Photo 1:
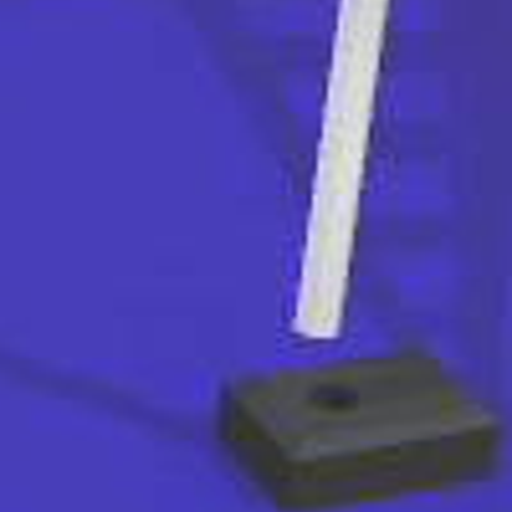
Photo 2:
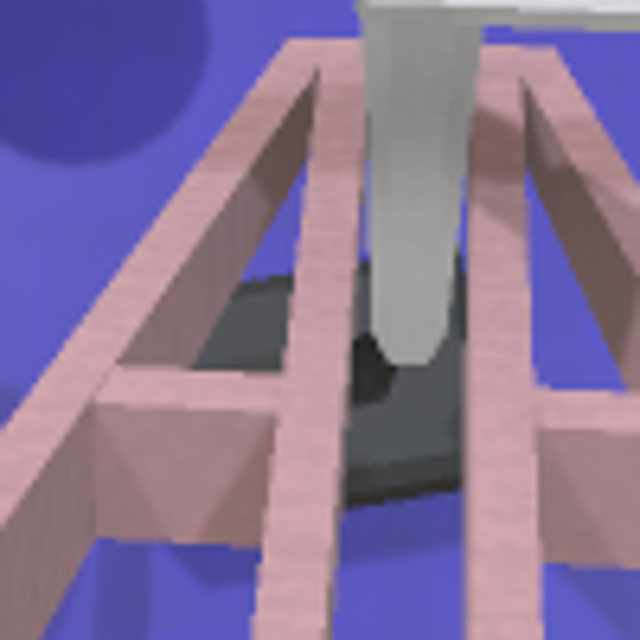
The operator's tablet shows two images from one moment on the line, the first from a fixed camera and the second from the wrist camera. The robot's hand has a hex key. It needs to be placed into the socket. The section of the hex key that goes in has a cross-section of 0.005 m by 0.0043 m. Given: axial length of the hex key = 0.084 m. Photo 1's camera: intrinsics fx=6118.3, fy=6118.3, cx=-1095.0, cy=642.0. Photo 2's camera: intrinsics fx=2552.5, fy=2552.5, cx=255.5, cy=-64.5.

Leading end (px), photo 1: (316, 330)
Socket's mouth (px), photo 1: (333, 397)
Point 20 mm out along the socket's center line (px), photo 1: (360, 239)
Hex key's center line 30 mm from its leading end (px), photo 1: (352, 80)
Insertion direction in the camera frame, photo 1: [-0.01, 0.82, 0.57]
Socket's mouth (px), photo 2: (358, 370)
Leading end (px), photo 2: (408, 333)
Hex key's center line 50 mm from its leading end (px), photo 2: (416, 158)
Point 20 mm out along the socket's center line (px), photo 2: (355, 306)
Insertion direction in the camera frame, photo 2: [0.05, 0.36, 0.93]
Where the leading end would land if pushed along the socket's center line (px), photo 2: (407, 362)
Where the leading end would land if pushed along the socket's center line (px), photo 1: (304, 402)
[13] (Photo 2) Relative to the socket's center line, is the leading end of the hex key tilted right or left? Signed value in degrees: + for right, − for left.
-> 0
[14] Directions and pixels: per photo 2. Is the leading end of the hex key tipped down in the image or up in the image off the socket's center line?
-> Up
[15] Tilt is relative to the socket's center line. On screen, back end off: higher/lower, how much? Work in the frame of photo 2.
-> Lower, 3°
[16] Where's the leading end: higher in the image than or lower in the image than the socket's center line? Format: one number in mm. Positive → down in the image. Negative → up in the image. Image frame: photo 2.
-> -0.6
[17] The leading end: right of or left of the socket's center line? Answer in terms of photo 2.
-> Right
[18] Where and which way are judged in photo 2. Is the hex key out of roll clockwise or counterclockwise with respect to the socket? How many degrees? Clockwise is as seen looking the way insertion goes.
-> Clockwise, 13°
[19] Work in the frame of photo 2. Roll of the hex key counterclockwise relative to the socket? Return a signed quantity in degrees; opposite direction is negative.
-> -13
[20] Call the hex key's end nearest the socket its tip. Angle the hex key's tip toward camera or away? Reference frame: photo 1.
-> away
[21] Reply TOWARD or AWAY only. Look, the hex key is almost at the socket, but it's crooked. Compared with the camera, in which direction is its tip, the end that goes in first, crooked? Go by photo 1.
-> TOWARD
